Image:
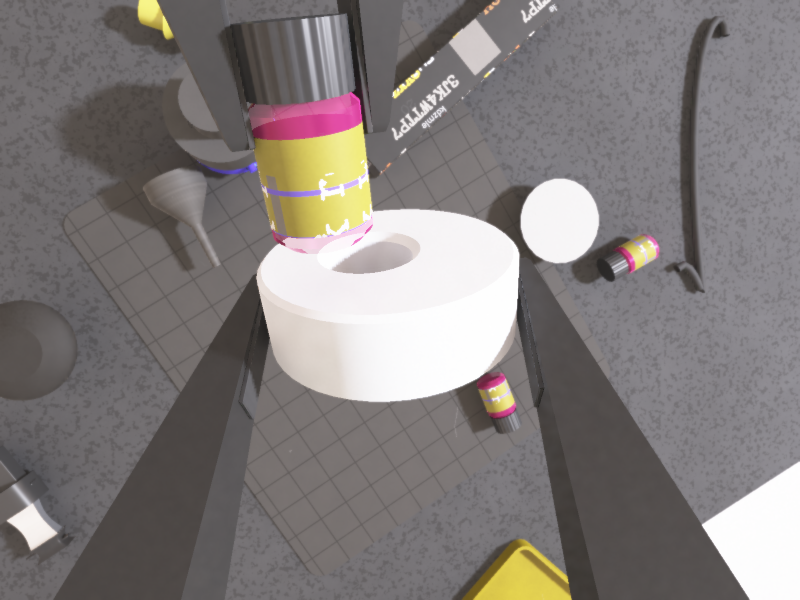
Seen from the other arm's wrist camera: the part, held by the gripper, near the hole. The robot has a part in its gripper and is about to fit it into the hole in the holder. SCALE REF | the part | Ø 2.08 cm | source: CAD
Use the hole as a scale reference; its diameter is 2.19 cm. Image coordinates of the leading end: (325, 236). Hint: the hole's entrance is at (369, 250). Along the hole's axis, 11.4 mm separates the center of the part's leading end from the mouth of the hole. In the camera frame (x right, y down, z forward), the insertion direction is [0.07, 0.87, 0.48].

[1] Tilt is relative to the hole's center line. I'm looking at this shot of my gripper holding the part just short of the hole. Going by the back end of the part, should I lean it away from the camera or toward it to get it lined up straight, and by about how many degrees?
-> Away from the camera, 2°
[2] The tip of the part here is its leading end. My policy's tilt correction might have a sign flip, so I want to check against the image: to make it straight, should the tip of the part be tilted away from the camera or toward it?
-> The tip should be tilted toward the camera.
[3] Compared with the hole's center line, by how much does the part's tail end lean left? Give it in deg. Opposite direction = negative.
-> 1
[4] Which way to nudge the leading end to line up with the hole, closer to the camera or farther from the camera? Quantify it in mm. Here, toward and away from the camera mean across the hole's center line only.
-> farther, 16 mm
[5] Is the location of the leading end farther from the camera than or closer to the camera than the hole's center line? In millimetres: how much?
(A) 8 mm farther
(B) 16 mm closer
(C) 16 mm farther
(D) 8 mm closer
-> B
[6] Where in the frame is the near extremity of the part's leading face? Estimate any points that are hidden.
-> (325, 253)
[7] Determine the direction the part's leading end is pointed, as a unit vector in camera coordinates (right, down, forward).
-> [0.08, 0.85, 0.51]
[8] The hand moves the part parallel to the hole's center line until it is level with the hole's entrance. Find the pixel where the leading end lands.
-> (332, 284)
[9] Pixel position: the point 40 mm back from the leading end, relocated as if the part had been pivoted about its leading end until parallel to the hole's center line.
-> (292, 19)
